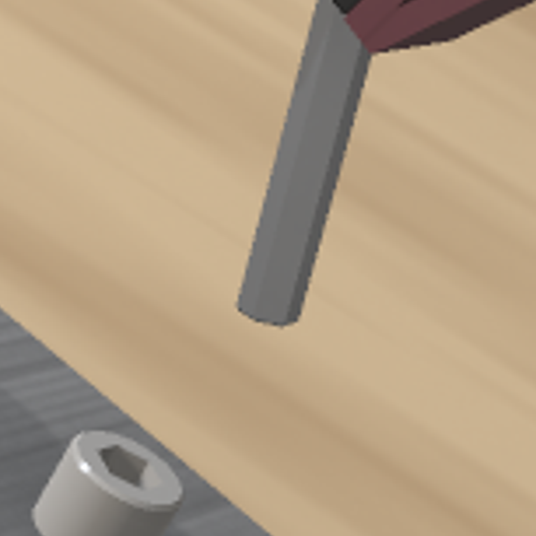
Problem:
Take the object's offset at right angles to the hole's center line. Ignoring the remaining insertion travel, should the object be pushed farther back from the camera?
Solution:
No.

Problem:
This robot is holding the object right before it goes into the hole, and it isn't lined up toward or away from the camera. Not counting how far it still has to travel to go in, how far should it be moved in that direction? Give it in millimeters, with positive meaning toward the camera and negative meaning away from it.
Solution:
+10.5 mm

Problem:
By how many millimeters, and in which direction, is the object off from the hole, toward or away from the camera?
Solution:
10.5 mm away from the camera

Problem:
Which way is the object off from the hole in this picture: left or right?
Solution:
right

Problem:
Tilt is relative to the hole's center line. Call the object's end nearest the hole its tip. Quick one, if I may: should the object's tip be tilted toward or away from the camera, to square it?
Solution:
Away

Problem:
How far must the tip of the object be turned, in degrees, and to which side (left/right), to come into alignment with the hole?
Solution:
15 degrees, left

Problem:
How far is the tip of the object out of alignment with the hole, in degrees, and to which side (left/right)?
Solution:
15 degrees, right
